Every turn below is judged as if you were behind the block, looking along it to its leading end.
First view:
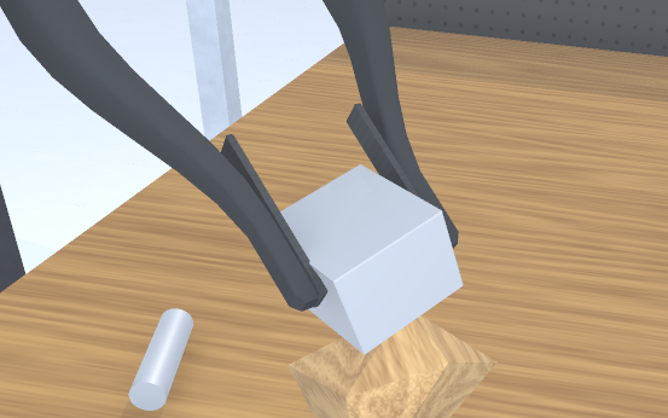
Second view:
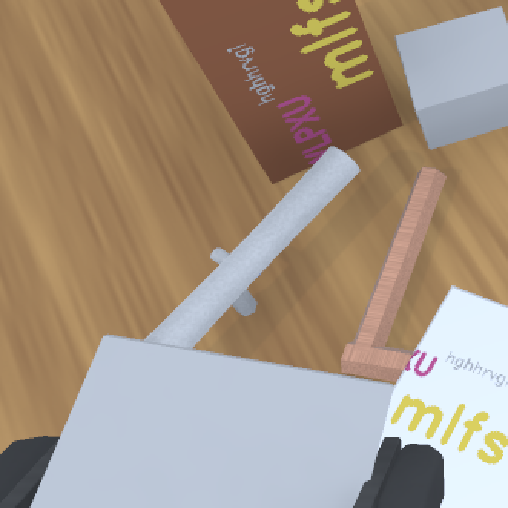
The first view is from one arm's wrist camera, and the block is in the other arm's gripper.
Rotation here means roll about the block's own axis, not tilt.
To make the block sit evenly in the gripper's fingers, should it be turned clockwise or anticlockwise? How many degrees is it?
Anticlockwise, 16 deg
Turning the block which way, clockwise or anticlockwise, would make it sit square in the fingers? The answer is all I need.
Anticlockwise
